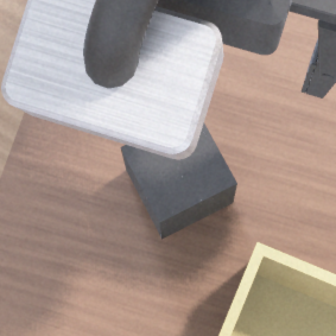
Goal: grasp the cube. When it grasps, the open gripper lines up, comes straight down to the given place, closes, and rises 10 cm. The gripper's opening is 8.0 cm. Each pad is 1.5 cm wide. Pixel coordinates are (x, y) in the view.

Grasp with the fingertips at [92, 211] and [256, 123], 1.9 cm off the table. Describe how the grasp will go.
It's held firmly, and lifts cleanly.
